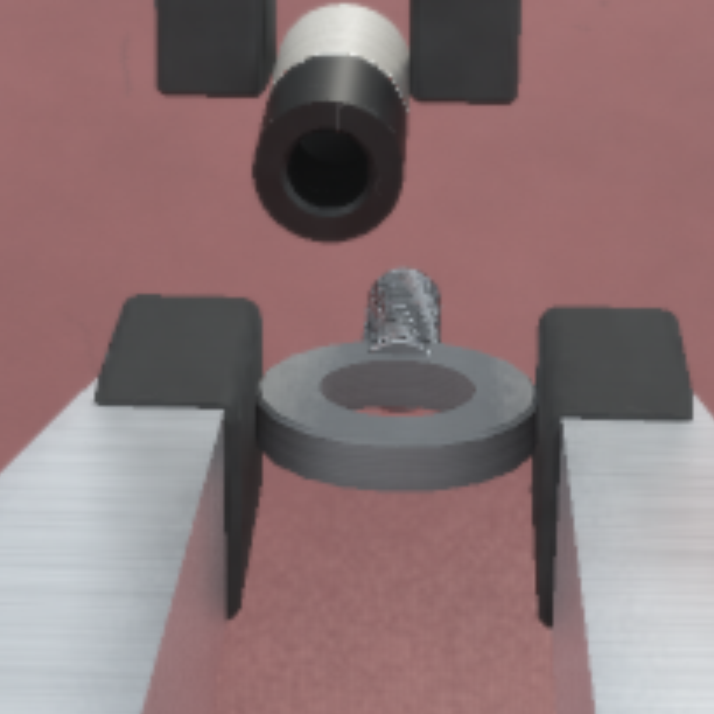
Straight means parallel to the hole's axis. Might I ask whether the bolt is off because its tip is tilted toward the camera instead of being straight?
No
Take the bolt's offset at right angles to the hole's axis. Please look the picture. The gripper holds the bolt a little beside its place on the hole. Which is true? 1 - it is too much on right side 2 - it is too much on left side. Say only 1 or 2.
1
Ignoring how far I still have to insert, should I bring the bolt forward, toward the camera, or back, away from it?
I should bring it forward.
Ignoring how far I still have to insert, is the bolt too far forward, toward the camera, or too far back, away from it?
It's too far back.
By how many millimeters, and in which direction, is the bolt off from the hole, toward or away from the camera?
2.7 mm away from the camera
